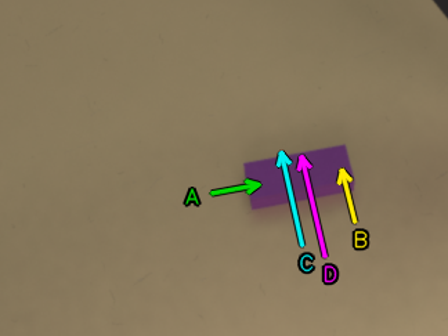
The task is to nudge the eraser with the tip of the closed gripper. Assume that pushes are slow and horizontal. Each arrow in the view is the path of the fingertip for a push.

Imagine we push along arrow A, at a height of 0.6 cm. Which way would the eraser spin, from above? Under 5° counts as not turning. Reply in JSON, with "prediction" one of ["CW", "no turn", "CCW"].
{"prediction": "no turn"}
